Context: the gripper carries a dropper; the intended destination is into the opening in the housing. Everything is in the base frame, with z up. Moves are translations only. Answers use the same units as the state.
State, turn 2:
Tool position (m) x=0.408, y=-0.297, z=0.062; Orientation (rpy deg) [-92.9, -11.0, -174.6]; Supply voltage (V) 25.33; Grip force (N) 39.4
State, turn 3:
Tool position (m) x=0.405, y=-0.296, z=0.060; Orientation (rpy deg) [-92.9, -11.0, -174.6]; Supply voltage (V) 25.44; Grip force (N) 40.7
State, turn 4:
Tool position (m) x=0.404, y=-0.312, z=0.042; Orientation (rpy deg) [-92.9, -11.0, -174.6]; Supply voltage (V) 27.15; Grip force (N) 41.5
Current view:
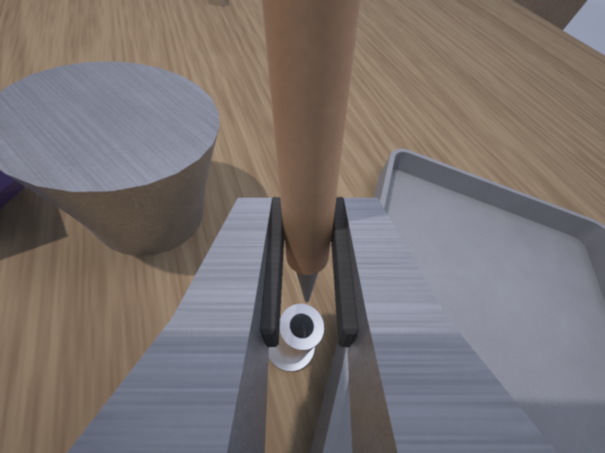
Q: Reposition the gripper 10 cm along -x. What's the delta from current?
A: x=-0.100, y=0.000, z=0.000
